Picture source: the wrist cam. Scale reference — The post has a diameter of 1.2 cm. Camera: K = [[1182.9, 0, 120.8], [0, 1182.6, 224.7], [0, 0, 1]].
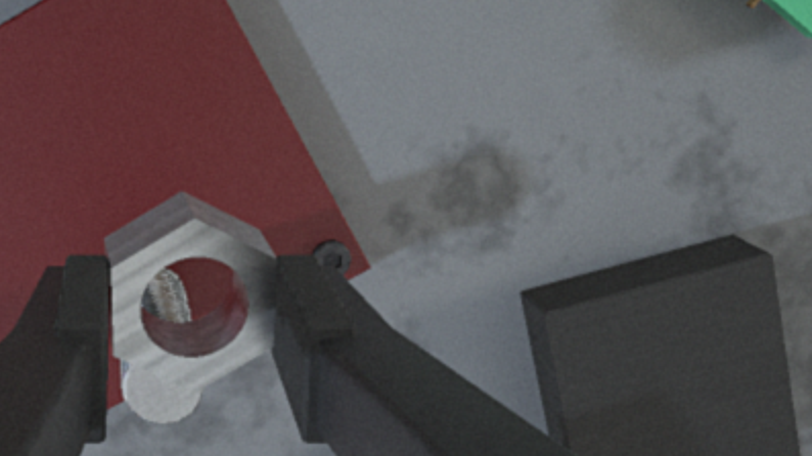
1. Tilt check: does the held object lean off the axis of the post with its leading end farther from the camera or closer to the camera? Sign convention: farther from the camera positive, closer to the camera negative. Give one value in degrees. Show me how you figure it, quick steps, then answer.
If it were straight, the held object would be seen about 18° from end-on
It's seen about 24° from end-on
Its rear end leans 24 - 18 = 6° farther from the camera, so its leading end points closer to the camera
Answer: -6

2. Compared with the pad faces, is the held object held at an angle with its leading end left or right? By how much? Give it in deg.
6 degrees left

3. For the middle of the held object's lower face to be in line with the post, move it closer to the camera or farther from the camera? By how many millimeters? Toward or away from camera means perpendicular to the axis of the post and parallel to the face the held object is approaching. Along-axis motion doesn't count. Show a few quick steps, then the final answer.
Leading end at (182, 274), post at (163, 388)
Gap along the axis ≈ 16.6 mm
Pushed straight on, it lands at (174, 238)
Its miss has a component of 146.0 px closer to the camera
Scale that way ≈ 6.71 px/mm
Offset = 146.0 / 6.71 = 21.8 mm
Answer: 21.8 mm farther
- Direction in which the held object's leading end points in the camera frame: [-0.10, -0.34, 0.94]
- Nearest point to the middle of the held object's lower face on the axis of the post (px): (170, 438)
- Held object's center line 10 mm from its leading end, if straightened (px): (187, 300)
